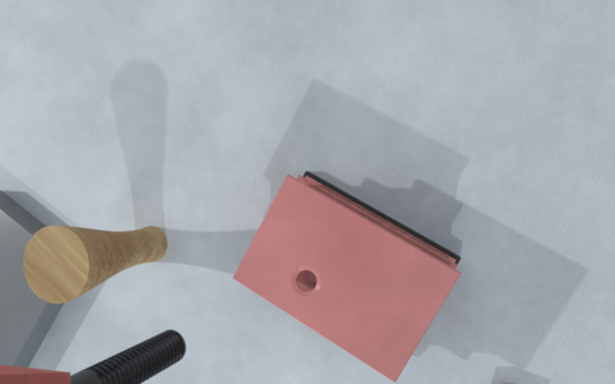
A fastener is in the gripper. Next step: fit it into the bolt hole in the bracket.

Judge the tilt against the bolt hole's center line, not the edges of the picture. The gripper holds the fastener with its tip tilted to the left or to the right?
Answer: The tip is tilted to the right.
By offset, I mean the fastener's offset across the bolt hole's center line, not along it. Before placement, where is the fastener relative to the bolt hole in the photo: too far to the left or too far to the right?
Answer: It's too far to the left.
